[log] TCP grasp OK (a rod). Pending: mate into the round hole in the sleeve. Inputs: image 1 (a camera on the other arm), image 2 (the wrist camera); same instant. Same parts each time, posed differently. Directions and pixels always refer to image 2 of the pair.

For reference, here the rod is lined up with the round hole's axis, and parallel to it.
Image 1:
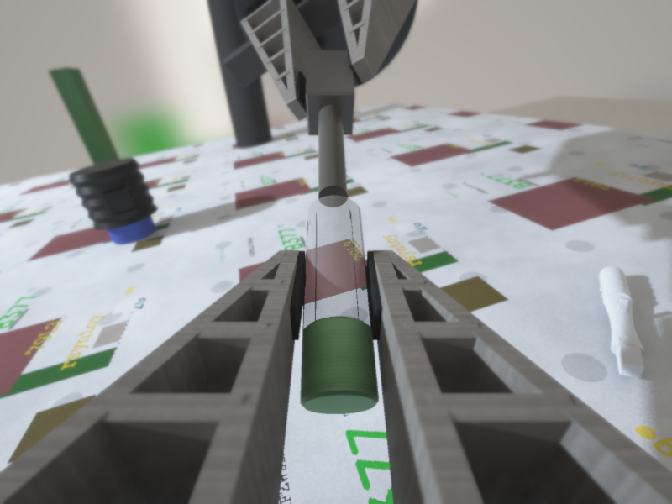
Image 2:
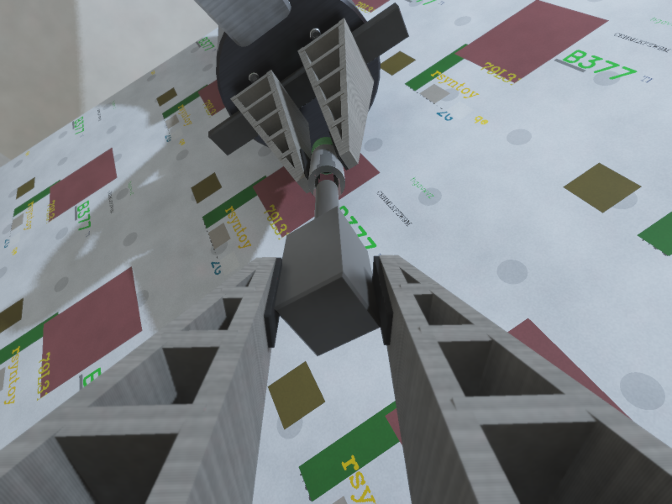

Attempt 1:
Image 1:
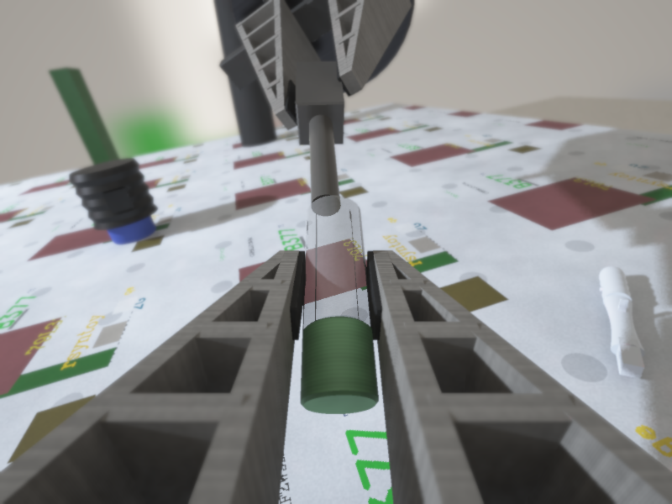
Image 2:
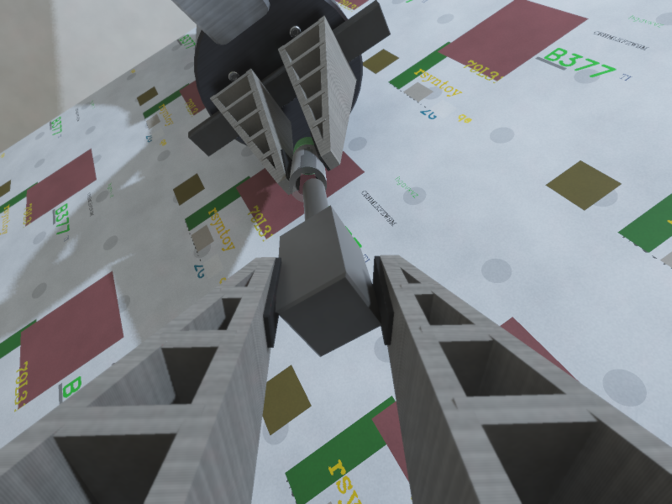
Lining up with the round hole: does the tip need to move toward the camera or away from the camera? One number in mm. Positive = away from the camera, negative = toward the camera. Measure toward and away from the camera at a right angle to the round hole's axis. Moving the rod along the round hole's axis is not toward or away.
0.3
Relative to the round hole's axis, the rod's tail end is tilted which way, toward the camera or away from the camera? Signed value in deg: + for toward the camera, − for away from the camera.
0
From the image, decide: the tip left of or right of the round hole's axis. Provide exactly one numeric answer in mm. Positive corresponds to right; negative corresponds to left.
1.8
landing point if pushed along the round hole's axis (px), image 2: (313, 184)

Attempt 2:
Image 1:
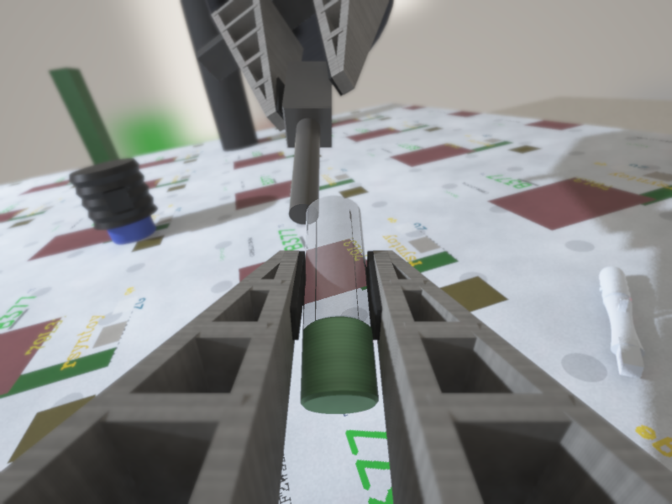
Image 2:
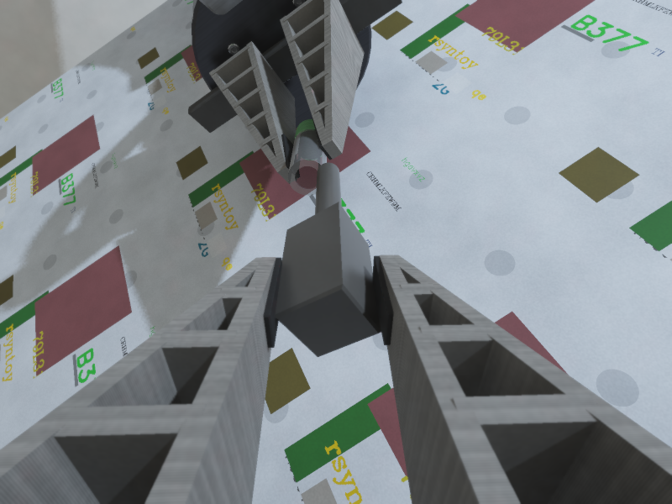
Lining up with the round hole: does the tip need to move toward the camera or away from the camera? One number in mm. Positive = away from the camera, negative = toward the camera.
2.7
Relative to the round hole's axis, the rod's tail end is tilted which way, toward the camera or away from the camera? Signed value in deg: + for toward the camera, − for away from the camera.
0
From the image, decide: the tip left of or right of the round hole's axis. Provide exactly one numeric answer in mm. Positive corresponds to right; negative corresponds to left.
6.4
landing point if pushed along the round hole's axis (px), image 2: (328, 170)

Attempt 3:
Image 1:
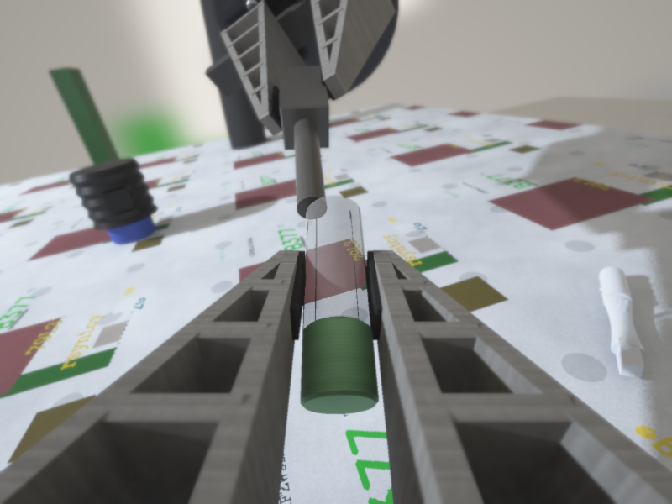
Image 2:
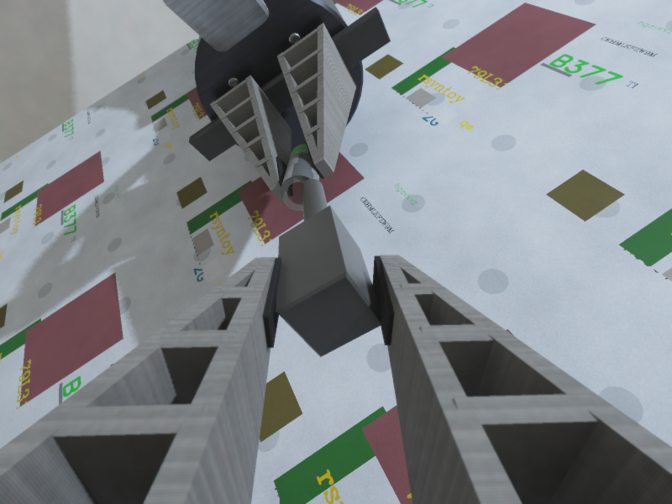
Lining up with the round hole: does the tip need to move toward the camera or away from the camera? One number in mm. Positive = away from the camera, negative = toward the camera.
3.0
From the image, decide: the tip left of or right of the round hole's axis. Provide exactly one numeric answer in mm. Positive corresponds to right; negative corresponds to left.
3.9
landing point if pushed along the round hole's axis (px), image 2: (312, 186)

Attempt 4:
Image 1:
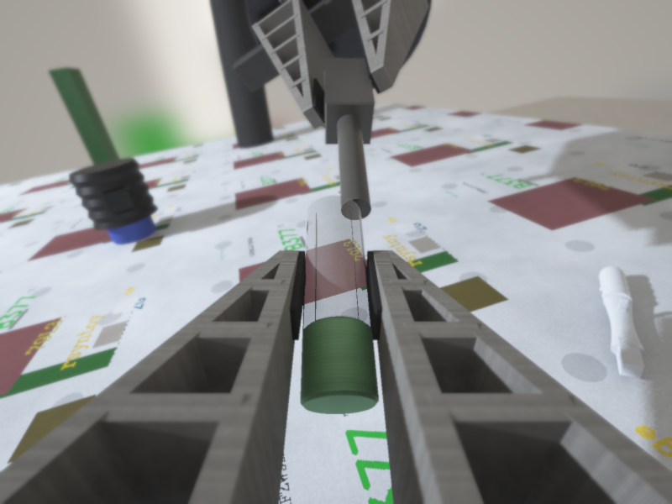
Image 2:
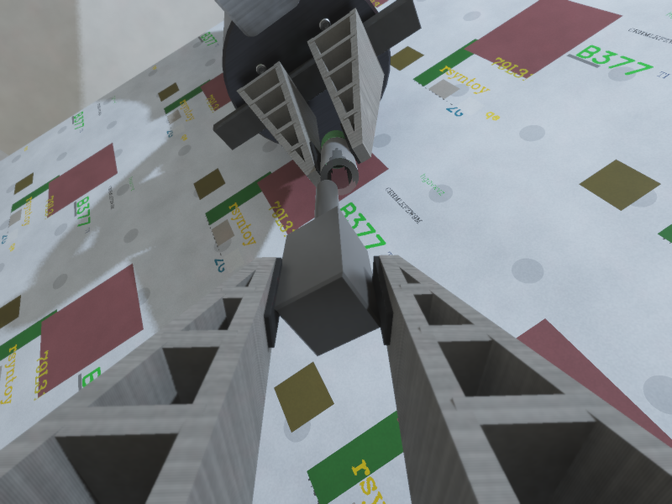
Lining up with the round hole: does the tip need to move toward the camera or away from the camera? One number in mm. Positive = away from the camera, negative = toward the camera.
-3.2
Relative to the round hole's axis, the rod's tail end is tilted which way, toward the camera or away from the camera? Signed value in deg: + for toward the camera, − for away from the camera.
0
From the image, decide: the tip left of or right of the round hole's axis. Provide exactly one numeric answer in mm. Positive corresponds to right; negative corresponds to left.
-4.3
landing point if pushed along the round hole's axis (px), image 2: (326, 187)

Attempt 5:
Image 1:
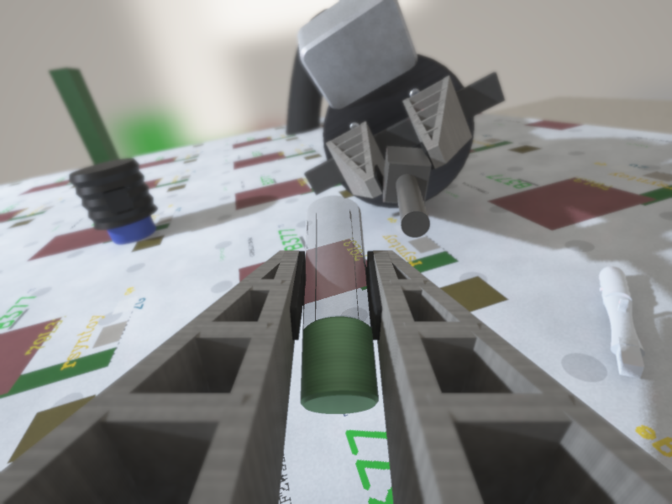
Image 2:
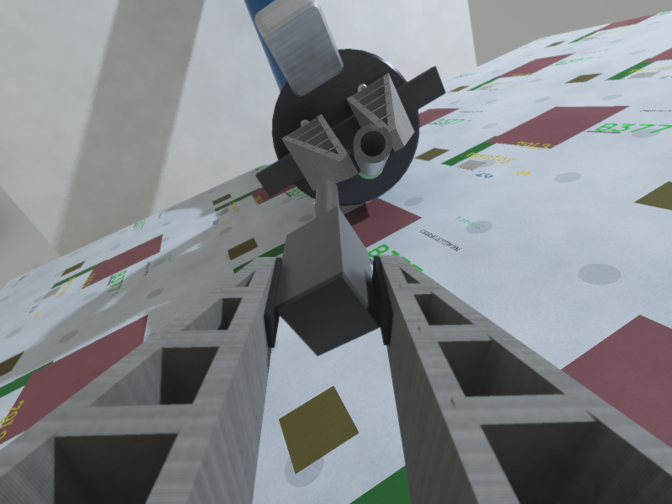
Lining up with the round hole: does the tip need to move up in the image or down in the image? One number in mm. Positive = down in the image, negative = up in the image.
-14.6
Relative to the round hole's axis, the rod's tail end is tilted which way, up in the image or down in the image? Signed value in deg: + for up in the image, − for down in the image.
-26
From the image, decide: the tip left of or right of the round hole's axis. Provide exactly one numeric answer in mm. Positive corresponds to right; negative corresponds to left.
-14.4
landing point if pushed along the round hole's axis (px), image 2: (327, 190)
